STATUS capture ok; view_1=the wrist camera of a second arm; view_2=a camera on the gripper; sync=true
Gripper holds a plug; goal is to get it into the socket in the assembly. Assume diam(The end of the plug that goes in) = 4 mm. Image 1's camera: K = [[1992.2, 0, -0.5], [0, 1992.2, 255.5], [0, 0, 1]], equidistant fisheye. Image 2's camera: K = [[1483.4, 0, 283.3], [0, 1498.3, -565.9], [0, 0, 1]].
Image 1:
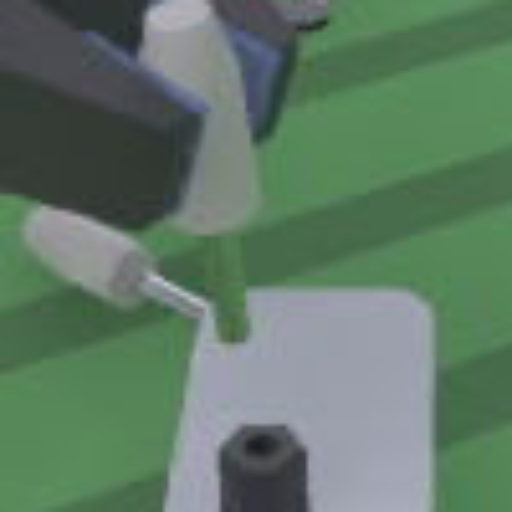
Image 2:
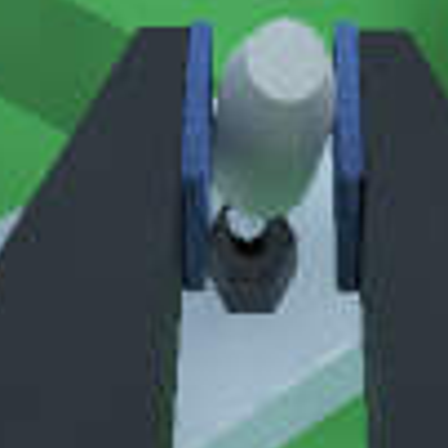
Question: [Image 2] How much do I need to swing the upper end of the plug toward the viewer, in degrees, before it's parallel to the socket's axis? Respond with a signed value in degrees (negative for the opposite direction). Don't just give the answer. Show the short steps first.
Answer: If it were straight, the plug would be seen about 19° from end-on
It's seen about 17° from end-on
Its upper end leans 19 - 17 = 2° toward the viewer, so its tip points away from the viewer
Final answer: -2
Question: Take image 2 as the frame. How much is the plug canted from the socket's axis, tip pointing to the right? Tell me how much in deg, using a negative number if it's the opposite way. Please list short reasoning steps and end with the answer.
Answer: Tip at (247, 219)
30 mm back along its center line: (274, 111)
If it were straight, that would be at (244, 95)
The difference has a component of 29.4 px to the right
At about 11.16 px/mm, that's 29.4 / 11.16 = 2.6 mm
Its upper end leans asin(2.6 / 30) = 5° that way, so its tip points to the left
Final answer: -5
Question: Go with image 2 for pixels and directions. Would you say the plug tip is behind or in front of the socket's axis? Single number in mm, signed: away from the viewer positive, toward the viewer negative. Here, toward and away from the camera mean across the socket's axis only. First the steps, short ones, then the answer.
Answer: Image 2: tip at (247, 219), socket at (250, 236)
Image 1: tip at (235, 337), socket at (262, 446)
Let g be the gap along the axis, d the offset away from image 2's camera, and s the offset to the right in image 2
s ≈ -0.3 mm
In image 2 it looks 1.6 mm out along the axis: 0.32 g + 0.95 d = 1.6
In image 1 it looks 12.4 mm out along the axis: 0.79 g - 0.34 d - 0.51 s = 12.4
Solving: g = 14.2 mm, d = -3.1 mm
Final answer: -3.1
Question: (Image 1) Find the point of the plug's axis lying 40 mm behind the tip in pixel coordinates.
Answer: (180, 28)
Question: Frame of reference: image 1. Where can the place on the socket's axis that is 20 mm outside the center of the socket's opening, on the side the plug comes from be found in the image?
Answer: (254, 303)
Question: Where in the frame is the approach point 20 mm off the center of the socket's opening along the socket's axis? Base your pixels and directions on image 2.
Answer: (249, 166)
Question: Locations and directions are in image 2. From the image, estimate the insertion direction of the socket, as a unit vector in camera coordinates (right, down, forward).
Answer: [-0.01, 0.73, 0.69]
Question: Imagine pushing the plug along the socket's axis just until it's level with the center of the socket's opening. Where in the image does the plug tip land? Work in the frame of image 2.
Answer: (248, 267)
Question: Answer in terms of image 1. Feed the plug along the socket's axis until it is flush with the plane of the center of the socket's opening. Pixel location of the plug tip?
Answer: (241, 436)
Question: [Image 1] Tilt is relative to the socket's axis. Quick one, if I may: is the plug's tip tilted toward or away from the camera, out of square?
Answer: Away
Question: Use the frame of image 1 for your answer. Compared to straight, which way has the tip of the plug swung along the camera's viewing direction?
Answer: Away from the camera
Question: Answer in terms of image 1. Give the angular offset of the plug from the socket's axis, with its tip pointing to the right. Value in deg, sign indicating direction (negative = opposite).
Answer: 5
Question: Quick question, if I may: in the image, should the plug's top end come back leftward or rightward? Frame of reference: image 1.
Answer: It should come back 5° rightward.
